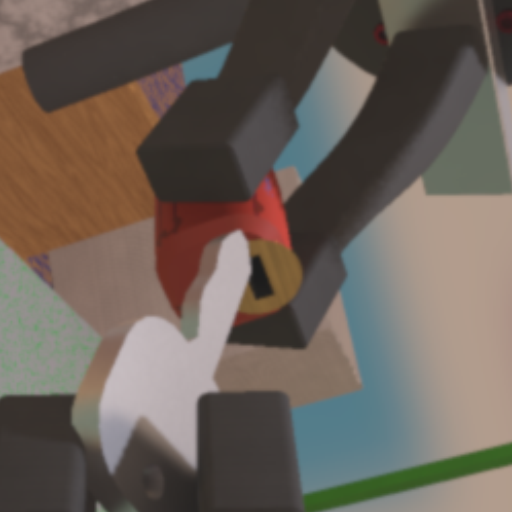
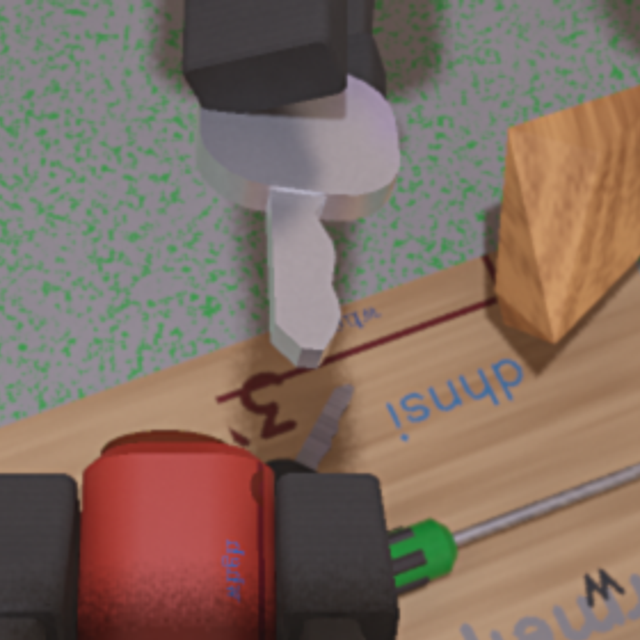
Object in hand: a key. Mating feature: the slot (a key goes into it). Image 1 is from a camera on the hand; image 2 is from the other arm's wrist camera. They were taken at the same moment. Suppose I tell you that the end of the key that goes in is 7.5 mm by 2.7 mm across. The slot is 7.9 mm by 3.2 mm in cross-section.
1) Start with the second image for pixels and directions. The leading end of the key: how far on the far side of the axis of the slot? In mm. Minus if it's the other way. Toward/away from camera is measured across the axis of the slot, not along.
0
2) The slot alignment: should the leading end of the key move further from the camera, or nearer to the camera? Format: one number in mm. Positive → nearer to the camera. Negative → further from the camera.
0
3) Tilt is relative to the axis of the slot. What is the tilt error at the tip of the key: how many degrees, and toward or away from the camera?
18° toward the camera
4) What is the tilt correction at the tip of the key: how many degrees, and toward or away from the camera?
18° away from the camera
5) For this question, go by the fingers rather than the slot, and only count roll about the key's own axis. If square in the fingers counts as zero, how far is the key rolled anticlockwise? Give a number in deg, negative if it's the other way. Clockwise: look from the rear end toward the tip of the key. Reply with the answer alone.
30
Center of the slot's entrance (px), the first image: (257, 277)
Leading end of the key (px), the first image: (234, 238)
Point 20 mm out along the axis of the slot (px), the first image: (268, 362)
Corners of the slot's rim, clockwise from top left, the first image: (239, 260), (259, 253), (275, 294), (255, 300)
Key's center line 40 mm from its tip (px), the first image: (148, 460)
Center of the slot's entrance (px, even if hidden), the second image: (168, 455)
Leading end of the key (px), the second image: (309, 358)
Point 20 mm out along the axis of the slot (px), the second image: (170, 277)
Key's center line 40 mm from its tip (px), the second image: (295, 118)
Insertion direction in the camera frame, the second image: [0.00, 0.96, -0.28]
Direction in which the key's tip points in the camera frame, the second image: [0.00, 0.82, -0.57]
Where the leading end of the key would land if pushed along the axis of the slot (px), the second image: (312, 452)
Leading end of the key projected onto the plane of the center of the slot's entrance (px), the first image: (230, 197)
